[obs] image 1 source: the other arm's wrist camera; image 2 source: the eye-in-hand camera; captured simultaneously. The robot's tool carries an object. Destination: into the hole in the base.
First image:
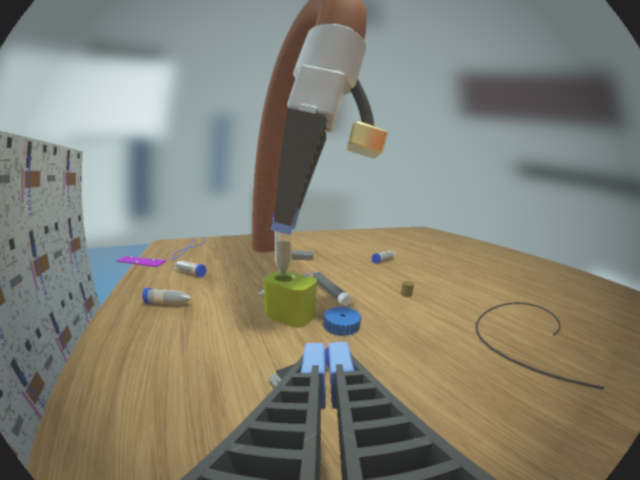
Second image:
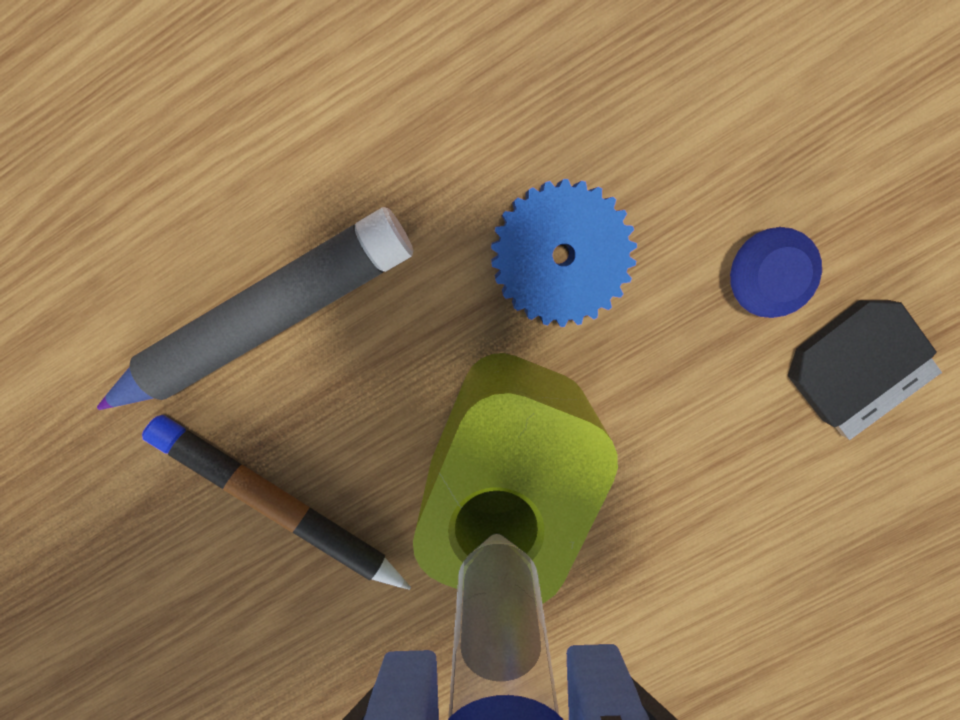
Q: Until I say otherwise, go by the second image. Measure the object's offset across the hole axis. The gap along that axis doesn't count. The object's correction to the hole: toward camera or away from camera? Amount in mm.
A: Toward camera, 2 mm.
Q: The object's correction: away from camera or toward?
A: Toward the camera.
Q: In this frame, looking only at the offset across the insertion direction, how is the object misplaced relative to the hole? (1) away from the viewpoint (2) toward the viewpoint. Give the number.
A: 1
